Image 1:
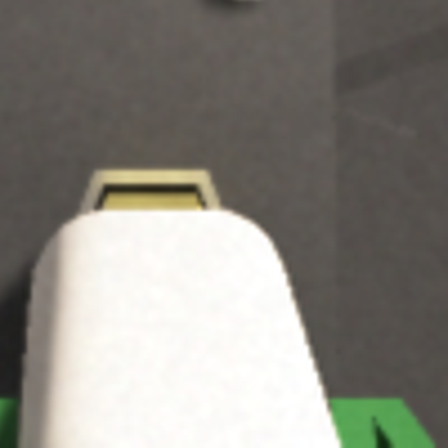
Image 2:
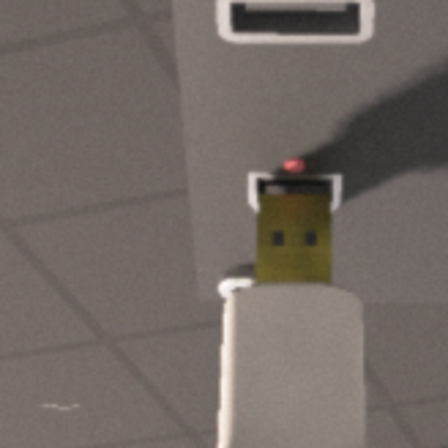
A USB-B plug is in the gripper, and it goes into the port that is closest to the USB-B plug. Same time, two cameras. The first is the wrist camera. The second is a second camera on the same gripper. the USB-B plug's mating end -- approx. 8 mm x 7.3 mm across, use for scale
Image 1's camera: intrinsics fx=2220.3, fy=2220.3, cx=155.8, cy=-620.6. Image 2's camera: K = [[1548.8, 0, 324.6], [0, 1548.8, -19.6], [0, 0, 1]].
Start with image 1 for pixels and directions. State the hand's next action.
It's lined up and straight, so slide it straight in.
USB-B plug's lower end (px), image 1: (151, 255)
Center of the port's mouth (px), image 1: (150, 248)
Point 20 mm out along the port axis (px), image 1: (162, 347)
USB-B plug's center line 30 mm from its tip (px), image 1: (169, 420)
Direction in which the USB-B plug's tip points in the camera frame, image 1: [-0.03, 0.12, 0.99]
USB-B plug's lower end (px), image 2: (294, 210)
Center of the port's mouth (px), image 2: (294, 197)
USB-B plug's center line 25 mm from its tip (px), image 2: (292, 424)
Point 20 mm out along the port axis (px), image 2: (292, 362)
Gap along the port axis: 1.7 mm
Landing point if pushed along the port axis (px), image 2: (294, 197)
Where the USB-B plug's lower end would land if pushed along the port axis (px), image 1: (150, 248)
